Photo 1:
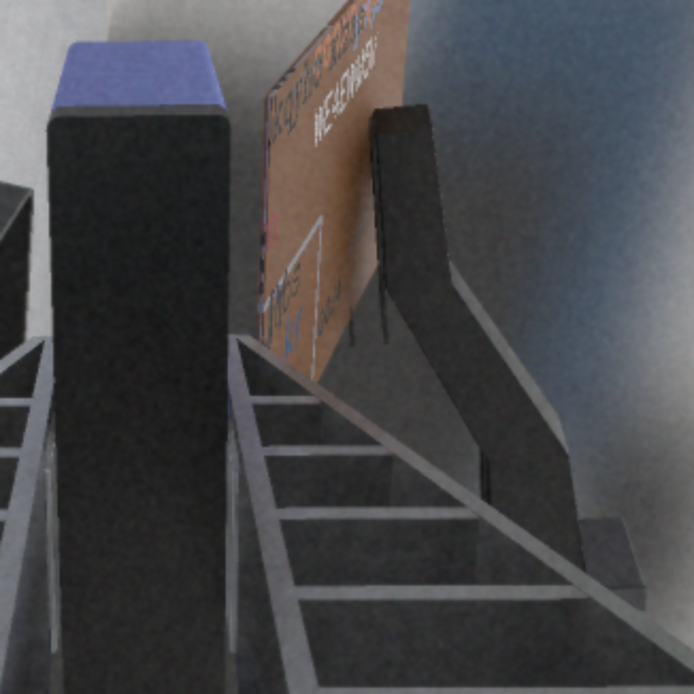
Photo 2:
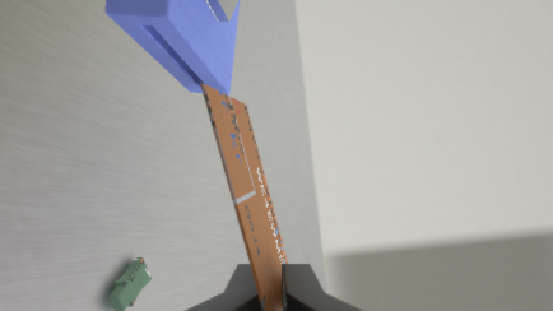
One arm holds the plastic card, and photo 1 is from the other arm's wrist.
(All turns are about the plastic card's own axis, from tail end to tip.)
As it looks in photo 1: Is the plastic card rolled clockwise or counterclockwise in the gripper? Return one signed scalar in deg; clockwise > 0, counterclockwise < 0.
+8
